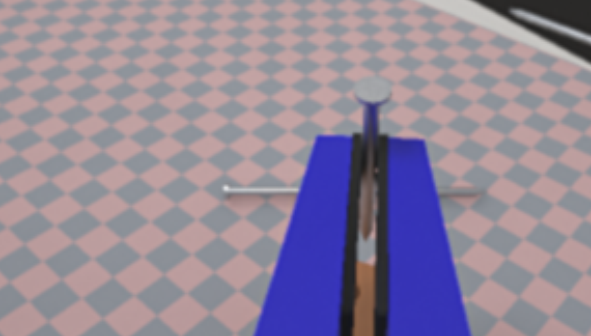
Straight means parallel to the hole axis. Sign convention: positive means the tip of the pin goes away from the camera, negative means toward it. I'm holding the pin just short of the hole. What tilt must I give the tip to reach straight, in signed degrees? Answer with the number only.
-9
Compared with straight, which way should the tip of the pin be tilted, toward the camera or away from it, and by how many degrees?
Toward the camera, 9°
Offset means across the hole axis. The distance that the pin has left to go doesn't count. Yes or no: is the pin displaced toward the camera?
No
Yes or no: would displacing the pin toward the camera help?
Yes
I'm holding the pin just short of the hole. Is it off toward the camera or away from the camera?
It's off away from the camera.
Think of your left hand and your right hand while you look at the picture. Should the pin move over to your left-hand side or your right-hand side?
It should move over to the left-hand side.
